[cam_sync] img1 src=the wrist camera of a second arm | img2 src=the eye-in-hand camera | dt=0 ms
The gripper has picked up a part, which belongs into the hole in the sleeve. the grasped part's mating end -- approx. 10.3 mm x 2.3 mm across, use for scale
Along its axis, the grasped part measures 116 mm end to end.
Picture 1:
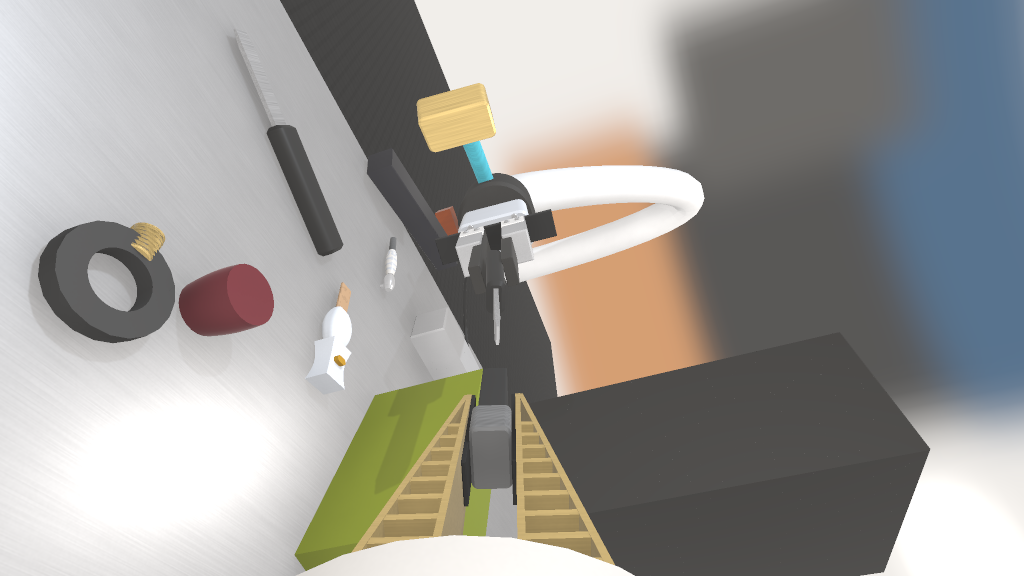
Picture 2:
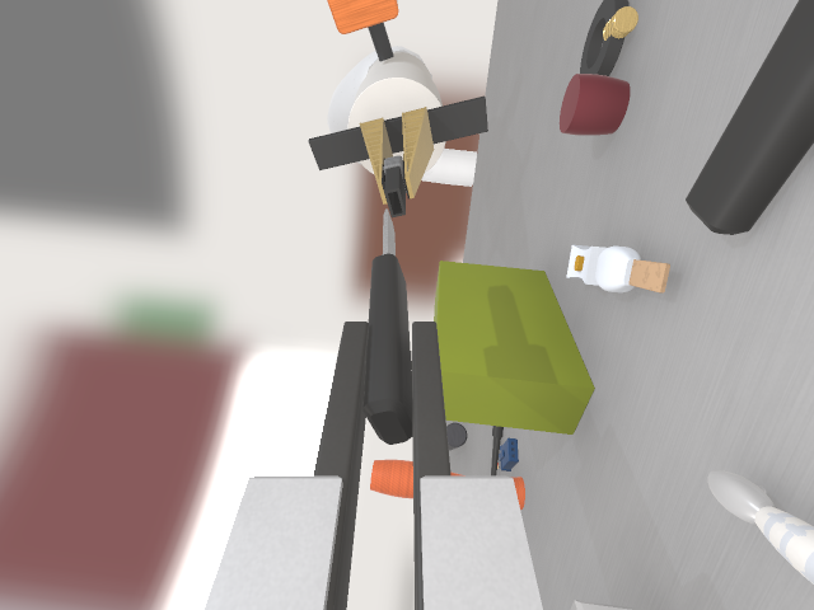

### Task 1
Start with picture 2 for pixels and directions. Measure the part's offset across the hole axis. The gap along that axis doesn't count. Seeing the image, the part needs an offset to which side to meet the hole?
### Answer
The right
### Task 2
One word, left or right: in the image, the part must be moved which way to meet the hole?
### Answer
right
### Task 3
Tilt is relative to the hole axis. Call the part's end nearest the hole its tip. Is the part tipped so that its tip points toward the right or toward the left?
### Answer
Its tip points toward the left.
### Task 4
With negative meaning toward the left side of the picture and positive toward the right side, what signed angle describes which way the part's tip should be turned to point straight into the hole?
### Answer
+2°
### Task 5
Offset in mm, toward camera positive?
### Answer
8.6 mm
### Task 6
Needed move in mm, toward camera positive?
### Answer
-8.6 mm
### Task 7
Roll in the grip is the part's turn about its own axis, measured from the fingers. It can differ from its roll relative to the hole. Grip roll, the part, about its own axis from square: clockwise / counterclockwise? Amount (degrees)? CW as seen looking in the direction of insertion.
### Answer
counterclockwise, 16 degrees
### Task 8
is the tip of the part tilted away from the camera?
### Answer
yes
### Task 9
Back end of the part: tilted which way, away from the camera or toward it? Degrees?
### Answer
Toward the camera, 4°
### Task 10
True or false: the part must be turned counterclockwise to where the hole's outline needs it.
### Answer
False
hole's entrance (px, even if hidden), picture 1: x=495, y=389
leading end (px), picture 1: x=497, y=335
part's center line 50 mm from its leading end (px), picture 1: x=495, y=296
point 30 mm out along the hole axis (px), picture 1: x=497, y=356
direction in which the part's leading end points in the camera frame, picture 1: [0.05, 0.31, -0.95]
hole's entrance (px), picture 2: x=395, y=203
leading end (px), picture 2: x=389, y=216
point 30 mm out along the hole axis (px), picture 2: x=394, y=232
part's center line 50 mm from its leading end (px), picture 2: x=389, y=275
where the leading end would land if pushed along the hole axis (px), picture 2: x=390, y=188
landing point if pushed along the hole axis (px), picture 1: x=495, y=365
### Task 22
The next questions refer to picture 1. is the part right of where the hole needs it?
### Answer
no
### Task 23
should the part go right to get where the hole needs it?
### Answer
yes
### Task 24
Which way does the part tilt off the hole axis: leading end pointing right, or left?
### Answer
right
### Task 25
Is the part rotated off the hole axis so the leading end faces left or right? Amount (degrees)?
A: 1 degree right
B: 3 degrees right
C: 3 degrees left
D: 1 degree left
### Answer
B
